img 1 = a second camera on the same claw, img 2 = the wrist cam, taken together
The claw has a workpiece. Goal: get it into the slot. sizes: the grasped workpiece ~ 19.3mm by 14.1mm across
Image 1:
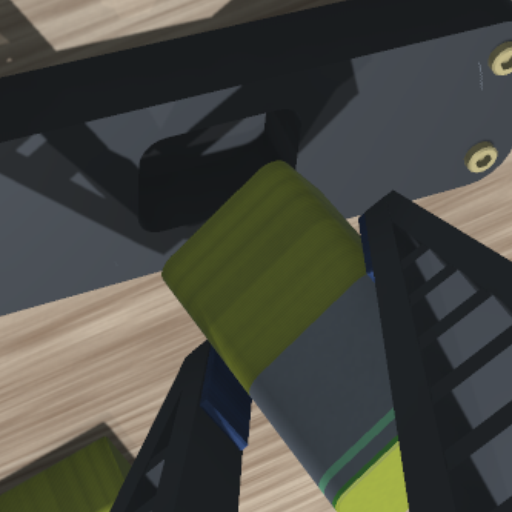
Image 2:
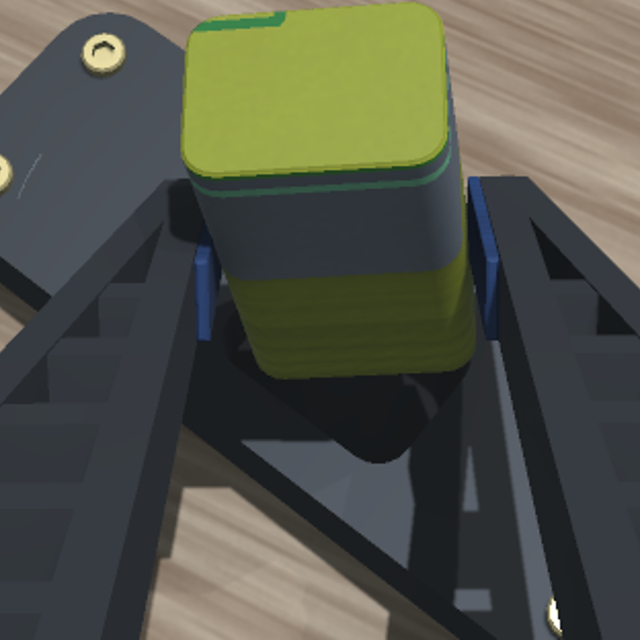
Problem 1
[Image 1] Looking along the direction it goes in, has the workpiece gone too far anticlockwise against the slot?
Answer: Yes
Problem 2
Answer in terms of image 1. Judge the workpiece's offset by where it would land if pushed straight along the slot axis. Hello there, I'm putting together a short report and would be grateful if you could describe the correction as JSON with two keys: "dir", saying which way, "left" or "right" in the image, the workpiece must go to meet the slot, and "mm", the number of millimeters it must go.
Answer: {"dir": "right", "mm": 1}
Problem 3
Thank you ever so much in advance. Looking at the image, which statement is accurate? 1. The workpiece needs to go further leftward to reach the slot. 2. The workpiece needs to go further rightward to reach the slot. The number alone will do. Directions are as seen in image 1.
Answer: 2
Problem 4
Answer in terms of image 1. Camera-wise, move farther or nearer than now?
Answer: Nearer
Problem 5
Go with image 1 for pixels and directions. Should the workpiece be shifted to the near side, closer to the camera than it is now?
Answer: Yes
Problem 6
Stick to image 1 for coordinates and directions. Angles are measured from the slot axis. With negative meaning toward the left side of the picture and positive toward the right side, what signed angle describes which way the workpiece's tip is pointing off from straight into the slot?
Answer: -7.3°
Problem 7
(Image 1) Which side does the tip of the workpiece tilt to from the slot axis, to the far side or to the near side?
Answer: near side
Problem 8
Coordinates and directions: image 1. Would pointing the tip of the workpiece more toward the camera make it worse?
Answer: Yes
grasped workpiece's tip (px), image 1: [242, 233]
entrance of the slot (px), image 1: [219, 171]
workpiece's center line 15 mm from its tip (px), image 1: [315, 322]
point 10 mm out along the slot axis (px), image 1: [254, 229]
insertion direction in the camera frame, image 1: [-0.41, -0.67, 0.62]
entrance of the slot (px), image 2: [346, 346]
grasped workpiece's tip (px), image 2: [364, 302]
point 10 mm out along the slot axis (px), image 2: [345, 306]
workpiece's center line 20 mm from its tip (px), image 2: [337, 189]
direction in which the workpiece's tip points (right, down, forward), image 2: [0.15, 0.54, 0.83]
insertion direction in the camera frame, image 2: [0.04, 0.47, 0.88]
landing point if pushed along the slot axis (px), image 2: [364, 337]
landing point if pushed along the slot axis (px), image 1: [212, 183]
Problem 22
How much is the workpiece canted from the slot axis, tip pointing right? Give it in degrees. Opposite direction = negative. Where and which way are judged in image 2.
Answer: +6.3
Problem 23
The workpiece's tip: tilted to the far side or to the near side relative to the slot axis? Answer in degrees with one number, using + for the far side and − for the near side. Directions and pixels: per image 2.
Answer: -5.1
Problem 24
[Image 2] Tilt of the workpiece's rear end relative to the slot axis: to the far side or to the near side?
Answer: far side
